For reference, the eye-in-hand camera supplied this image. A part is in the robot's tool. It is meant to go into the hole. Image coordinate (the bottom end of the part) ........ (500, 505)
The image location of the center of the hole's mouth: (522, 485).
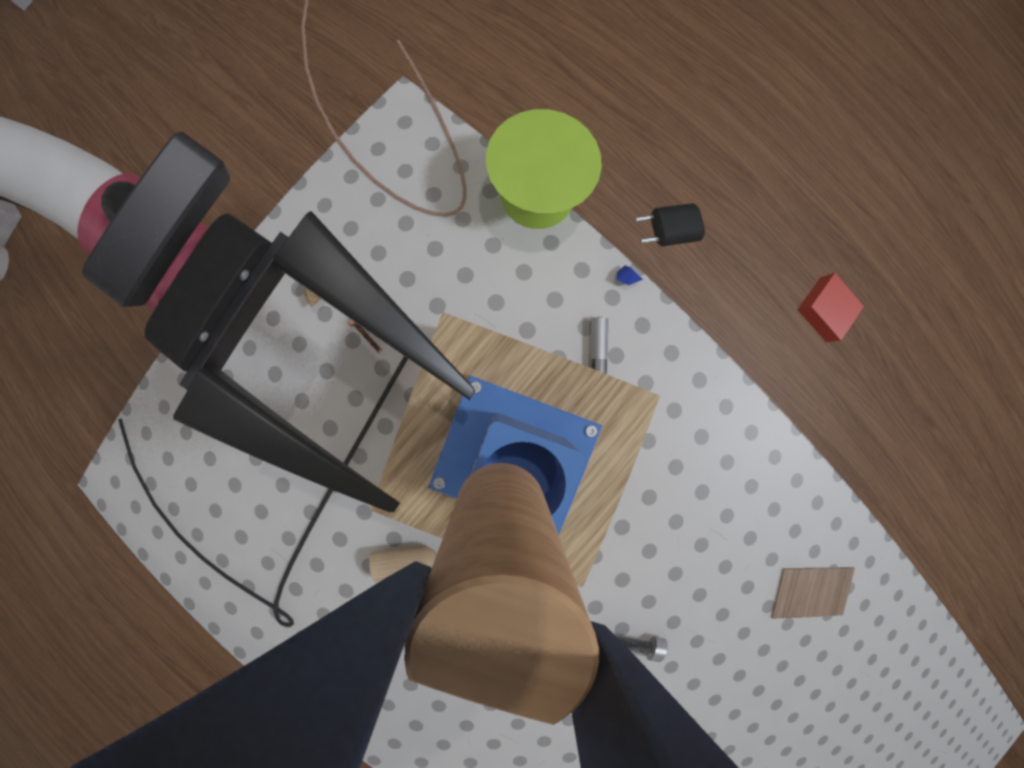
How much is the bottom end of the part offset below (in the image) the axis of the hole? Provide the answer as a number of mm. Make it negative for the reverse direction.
6

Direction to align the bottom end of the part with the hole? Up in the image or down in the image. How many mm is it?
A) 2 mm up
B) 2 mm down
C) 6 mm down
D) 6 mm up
D

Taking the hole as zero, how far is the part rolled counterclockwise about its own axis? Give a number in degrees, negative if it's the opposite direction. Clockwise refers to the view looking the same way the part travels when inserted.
0

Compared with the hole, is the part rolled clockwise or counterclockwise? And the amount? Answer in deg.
0 degrees

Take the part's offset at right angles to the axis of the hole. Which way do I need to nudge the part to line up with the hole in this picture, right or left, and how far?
Right, 10 mm

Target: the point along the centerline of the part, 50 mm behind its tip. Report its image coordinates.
(501, 537)

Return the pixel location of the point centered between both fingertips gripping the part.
(500, 620)

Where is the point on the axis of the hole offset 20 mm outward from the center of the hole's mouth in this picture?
(524, 493)

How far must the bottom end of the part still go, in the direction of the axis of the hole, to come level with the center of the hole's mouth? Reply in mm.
Unclear from nearly end-on: about 0 to 21 mm. A look from the side would settle it.

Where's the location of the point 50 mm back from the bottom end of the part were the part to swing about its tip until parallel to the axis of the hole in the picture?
(501, 537)

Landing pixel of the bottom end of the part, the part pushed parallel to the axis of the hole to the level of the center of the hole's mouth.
(500, 498)

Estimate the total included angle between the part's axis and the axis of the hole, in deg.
0 degrees
